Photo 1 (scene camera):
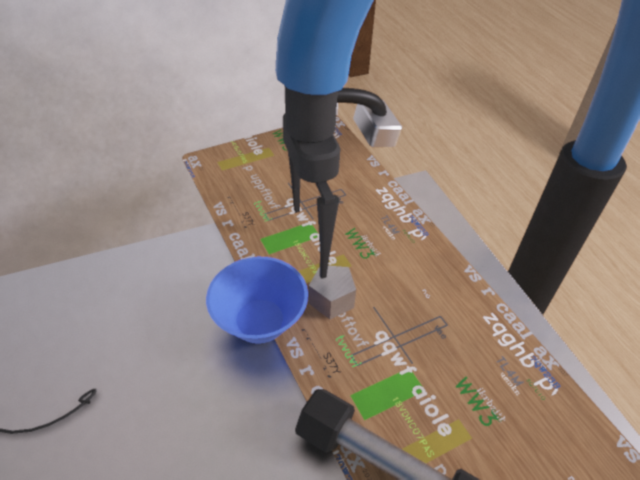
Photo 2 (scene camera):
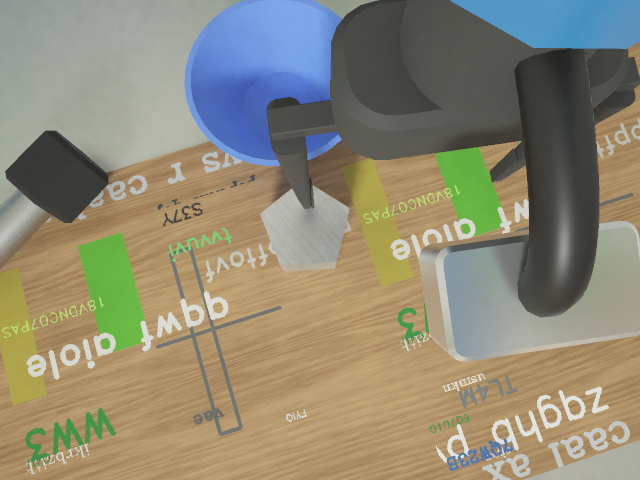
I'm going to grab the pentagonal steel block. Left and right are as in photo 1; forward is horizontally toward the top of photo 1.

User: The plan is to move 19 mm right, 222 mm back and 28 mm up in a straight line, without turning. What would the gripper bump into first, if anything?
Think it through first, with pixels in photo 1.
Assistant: Path of the gripper's tip: (309, 242) to (329, 418)
Height above the table: 41 mm to 69 mm
Nothing is in the way.
Answer: Nothing
